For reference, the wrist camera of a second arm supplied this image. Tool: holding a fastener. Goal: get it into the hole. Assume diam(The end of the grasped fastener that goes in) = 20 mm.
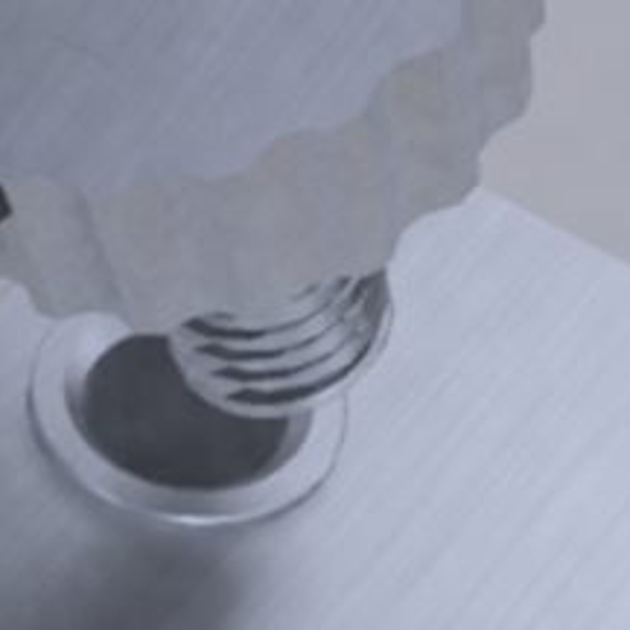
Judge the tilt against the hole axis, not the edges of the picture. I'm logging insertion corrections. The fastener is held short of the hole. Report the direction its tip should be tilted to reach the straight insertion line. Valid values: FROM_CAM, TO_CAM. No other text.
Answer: TO_CAM

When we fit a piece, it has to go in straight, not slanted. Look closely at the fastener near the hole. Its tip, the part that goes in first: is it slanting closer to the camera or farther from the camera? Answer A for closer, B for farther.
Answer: B
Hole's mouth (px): (188, 392)
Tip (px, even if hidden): (281, 330)
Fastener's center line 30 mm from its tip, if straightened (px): (364, 68)
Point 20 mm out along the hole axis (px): (227, 247)
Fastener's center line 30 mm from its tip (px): (222, 109)

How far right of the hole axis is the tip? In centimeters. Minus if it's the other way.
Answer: 0.7

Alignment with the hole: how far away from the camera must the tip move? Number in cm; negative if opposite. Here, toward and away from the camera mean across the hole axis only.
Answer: 0.4
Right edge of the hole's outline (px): (291, 418)
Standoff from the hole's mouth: 1.6 cm
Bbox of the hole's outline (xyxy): [83, 313, 293, 476]
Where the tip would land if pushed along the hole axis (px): (247, 439)
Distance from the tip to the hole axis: 0.8 cm
